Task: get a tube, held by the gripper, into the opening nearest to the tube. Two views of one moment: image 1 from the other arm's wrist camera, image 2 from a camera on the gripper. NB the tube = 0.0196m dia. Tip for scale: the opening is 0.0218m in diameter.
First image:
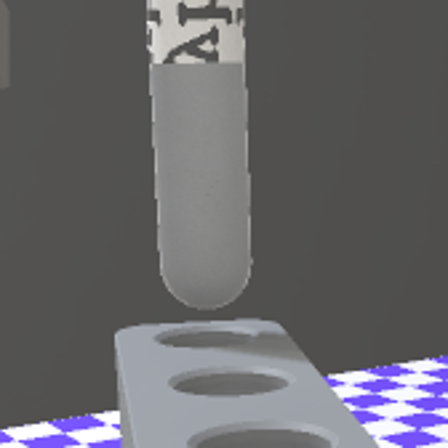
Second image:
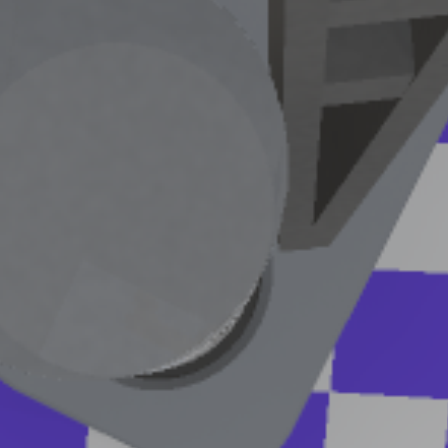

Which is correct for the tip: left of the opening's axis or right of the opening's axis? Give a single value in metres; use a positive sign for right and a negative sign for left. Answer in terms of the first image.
0.0000

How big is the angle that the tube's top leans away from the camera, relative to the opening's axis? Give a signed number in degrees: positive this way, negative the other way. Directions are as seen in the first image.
0

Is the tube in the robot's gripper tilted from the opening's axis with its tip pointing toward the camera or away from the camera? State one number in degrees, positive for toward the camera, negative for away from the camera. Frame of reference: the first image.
0
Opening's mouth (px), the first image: (208, 336)
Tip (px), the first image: (207, 307)
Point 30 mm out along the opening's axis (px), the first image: (203, 197)
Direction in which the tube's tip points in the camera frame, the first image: [0.02, 0.96, 0.29]
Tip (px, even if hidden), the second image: (156, 270)
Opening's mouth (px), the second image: (158, 273)
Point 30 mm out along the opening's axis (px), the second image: (147, 259)
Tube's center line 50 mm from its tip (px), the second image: (133, 239)
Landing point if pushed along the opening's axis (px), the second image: (158, 272)
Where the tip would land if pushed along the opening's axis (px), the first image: (208, 336)
